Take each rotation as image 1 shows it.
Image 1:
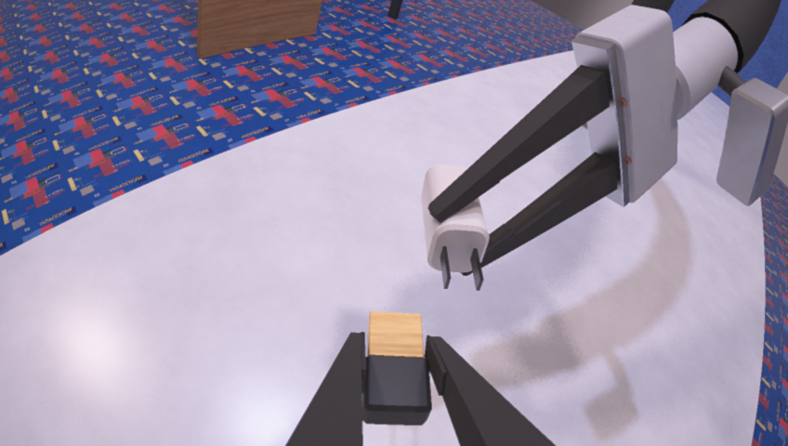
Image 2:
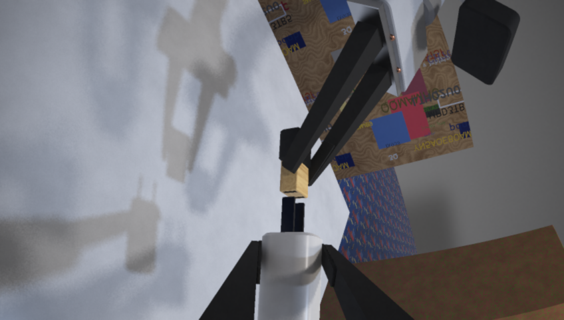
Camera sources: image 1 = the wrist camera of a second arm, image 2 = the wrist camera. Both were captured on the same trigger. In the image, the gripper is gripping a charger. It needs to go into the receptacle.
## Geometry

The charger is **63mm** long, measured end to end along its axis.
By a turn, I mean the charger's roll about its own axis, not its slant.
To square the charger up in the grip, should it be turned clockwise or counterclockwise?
Counterclockwise
